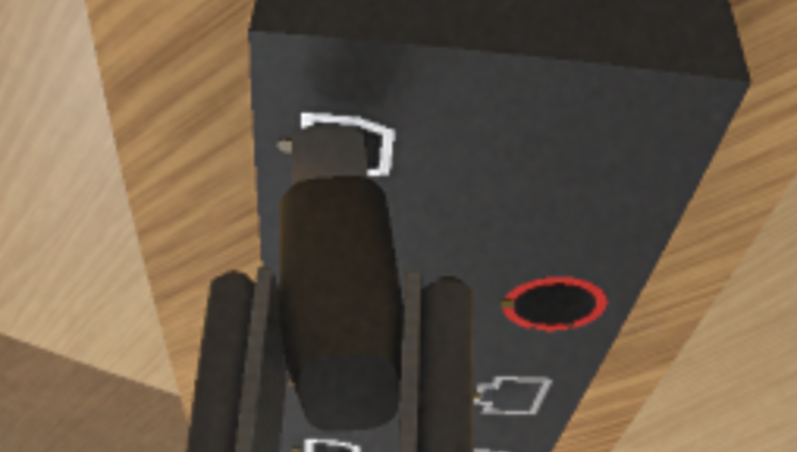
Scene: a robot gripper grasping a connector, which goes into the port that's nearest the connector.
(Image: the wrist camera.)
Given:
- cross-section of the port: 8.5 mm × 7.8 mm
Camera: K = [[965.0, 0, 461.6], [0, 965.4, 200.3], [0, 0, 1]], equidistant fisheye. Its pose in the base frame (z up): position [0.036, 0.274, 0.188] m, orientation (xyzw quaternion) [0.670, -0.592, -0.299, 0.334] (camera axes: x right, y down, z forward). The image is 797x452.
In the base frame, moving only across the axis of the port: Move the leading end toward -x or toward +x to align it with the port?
-x
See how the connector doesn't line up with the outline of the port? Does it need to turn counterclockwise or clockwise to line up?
clockwise
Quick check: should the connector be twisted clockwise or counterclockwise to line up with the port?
clockwise
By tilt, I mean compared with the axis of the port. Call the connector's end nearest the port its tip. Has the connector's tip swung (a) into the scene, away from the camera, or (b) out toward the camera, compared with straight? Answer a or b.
a
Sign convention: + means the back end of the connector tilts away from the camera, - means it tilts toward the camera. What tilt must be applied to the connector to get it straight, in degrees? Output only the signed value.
+17.9
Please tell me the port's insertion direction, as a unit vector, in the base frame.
[0.00, 0.00, -1.00]
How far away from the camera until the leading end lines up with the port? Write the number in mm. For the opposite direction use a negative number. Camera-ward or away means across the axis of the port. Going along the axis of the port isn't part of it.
3.2
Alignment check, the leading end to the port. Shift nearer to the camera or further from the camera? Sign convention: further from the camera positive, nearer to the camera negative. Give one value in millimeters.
3.2
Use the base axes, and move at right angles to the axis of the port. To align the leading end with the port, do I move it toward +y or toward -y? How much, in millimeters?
-y, 1.6 mm
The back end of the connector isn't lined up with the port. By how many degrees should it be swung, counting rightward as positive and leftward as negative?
-6.1°
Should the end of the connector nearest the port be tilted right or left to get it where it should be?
right
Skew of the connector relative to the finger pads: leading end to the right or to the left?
left
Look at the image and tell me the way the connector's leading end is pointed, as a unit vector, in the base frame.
[-0.30, 0.12, -0.95]
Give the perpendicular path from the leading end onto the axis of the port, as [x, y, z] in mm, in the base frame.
[-3.2, -1.6, 0.0]
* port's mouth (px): (346, 148)
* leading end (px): (329, 155)
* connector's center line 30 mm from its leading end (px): (346, 359)
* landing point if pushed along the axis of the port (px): (332, 128)
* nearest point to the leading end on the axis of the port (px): (343, 175)
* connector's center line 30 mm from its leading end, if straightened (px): (302, 417)
